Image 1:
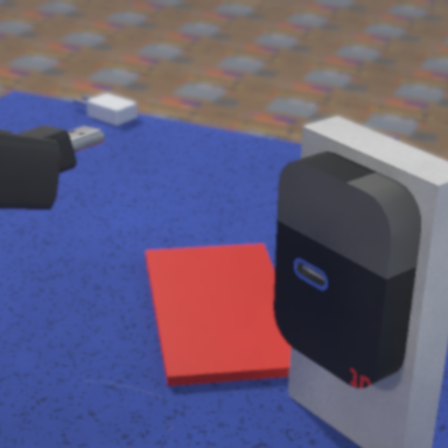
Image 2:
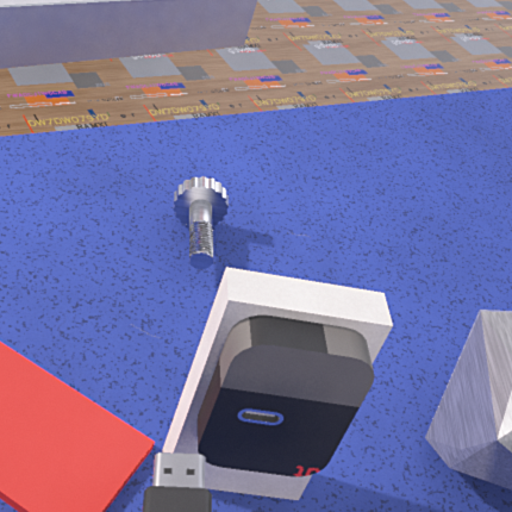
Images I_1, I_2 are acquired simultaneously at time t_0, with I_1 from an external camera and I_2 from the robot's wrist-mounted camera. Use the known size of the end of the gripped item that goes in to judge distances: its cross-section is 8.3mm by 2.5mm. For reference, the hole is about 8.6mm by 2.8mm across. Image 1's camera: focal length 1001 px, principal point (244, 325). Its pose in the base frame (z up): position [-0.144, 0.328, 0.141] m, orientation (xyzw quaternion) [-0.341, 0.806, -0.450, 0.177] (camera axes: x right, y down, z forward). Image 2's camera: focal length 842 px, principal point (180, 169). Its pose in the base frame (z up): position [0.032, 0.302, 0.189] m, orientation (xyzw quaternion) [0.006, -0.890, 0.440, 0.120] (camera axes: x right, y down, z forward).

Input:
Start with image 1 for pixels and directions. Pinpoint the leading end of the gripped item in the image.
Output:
(94, 133)

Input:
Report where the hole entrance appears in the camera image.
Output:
(310, 274)

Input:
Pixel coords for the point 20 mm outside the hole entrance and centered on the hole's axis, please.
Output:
(234, 304)

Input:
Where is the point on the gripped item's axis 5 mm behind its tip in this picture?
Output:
(70, 142)

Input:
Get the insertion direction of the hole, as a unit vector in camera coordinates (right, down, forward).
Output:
[0.77, -0.32, 0.55]

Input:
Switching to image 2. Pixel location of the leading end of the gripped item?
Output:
(180, 456)

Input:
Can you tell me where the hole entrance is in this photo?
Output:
(260, 416)

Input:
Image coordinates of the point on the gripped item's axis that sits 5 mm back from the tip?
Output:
(178, 485)

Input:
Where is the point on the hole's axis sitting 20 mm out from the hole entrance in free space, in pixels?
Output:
(268, 499)

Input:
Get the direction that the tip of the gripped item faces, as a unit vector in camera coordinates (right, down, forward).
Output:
[0.05, -0.66, 0.75]

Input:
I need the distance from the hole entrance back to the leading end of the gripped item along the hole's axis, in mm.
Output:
34 mm

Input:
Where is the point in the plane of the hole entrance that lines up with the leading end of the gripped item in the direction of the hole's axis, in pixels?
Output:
(180, 305)

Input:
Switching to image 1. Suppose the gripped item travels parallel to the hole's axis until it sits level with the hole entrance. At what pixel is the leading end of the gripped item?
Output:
(236, 97)

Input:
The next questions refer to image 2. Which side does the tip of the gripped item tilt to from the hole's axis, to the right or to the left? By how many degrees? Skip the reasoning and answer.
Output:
right, 3 degrees

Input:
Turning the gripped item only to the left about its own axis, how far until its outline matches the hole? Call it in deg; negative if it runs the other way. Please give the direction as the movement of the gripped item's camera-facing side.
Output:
-12

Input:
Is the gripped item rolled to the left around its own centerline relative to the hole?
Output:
yes

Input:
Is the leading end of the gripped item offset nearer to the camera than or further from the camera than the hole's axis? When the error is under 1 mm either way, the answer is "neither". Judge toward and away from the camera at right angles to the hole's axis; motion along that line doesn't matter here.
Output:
nearer

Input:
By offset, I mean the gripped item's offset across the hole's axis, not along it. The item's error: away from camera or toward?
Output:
Toward the camera.

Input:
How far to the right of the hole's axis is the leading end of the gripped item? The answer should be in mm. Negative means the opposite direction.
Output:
-15

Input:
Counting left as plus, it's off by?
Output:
15 mm

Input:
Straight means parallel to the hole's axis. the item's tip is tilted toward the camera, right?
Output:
yes

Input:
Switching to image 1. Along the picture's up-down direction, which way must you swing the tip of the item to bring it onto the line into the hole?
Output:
Downward

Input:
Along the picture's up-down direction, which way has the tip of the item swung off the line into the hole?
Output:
Upward

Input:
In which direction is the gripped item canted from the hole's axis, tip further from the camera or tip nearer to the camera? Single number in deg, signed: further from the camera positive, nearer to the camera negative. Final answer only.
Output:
-4

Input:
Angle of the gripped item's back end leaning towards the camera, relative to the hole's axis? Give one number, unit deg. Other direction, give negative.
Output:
-4
